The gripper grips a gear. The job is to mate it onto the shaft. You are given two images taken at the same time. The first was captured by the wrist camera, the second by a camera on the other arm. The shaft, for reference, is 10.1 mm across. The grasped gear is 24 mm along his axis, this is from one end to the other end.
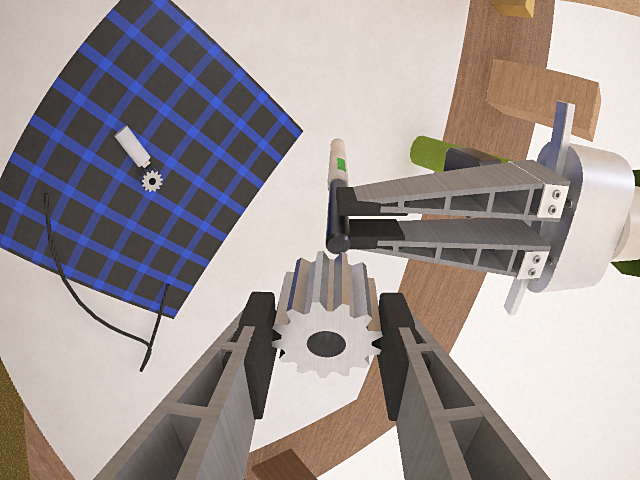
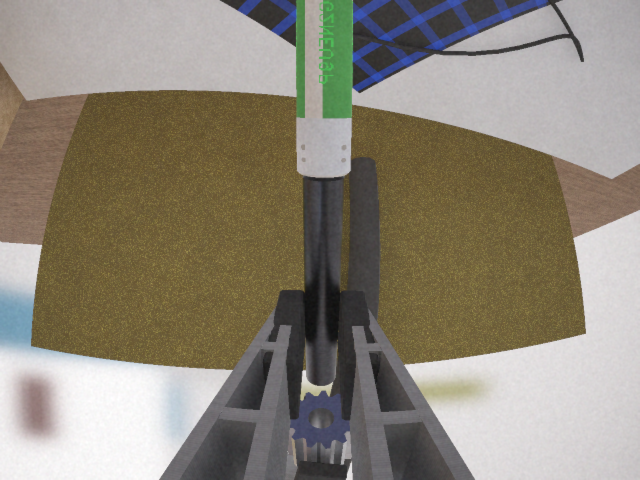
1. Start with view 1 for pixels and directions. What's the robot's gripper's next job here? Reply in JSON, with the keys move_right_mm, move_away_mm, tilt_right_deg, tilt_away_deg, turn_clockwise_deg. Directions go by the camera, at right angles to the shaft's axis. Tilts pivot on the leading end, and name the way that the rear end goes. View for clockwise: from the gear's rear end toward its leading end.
{"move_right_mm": 2.7, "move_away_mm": -0.4, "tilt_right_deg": 0, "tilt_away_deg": 0, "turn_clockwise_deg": 0}

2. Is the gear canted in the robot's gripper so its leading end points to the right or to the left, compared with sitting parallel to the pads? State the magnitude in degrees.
right, 1.6°
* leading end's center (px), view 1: x=328, y=290
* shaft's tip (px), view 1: x=337, y=245
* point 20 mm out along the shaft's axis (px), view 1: x=337, y=274
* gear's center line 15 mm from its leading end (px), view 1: x=327, y=322
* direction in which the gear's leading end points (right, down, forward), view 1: [0.06, -0.50, 0.86]
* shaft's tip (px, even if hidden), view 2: x=320, y=377
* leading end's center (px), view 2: x=321, y=417
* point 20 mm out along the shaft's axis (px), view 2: x=320, y=411
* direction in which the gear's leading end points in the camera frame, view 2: [0.00, -0.91, -0.42]
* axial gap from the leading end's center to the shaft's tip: 28.6 mm
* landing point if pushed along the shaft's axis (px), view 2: x=322, y=371
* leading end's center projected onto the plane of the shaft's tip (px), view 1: x=330, y=246
